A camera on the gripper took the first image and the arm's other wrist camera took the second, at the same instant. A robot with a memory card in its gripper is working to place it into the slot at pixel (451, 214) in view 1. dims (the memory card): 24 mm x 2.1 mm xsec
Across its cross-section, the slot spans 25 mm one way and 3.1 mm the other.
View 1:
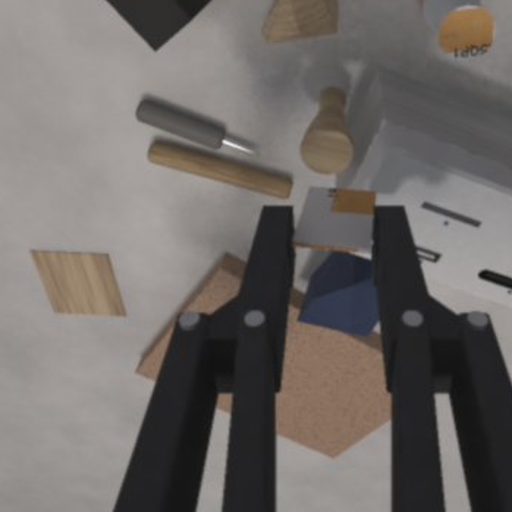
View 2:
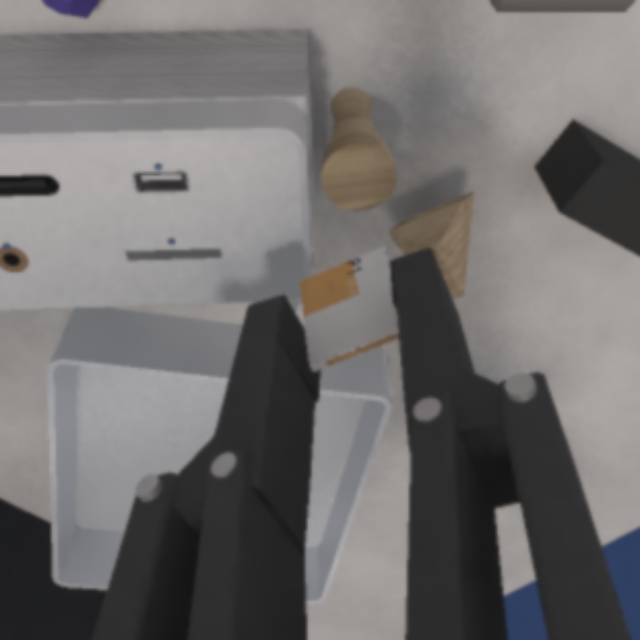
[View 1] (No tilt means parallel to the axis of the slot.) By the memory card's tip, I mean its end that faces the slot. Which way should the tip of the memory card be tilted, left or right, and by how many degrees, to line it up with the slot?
Left, 5 degrees

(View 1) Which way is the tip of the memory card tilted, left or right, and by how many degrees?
Right, 5 degrees

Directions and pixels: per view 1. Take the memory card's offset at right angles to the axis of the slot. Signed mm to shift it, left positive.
-38.8 mm

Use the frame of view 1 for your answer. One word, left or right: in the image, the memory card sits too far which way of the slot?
left

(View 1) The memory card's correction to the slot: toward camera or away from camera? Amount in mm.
Away from camera, 22.0 mm.

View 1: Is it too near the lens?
Yes

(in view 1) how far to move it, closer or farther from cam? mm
farther, 22.0 mm

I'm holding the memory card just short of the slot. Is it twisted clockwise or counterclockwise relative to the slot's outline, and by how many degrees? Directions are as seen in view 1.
Counterclockwise, 22 degrees.

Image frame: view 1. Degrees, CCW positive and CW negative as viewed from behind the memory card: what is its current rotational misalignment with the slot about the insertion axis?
22°

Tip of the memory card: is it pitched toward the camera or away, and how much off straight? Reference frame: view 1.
Away, 2°
